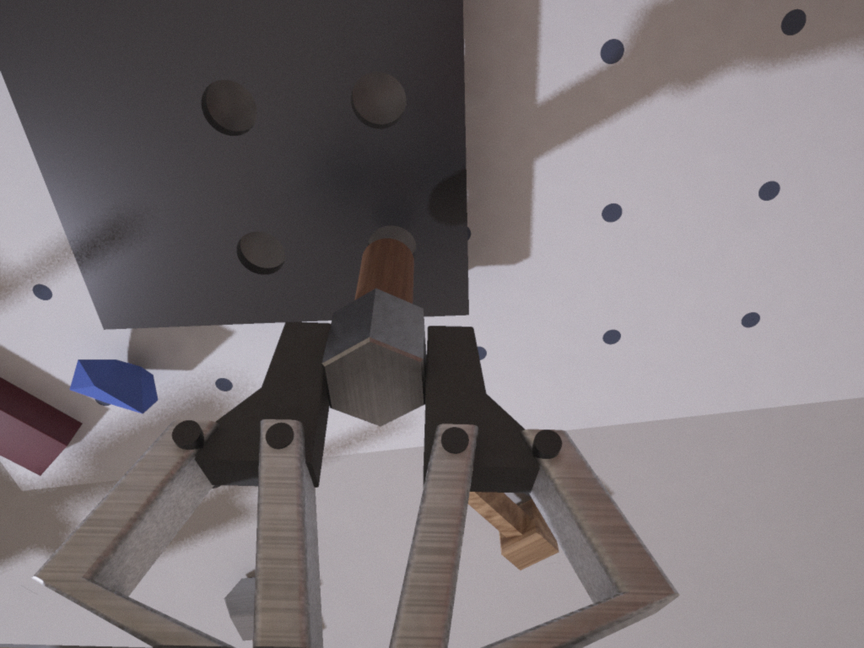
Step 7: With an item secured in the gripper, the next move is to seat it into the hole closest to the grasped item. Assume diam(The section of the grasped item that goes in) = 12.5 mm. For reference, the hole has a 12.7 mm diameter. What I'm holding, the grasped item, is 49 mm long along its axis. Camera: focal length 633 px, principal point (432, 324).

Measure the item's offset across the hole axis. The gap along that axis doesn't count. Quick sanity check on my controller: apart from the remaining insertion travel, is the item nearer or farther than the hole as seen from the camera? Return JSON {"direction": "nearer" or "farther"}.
{"direction": "nearer"}
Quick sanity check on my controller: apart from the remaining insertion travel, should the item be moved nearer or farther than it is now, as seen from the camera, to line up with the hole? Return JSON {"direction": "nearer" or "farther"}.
{"direction": "farther"}
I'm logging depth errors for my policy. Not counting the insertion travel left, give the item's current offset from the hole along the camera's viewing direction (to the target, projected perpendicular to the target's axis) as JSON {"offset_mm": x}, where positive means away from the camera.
{"offset_mm": -3.0}
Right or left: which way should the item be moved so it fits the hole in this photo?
right
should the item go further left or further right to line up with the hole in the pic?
further right
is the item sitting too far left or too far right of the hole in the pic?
too far left
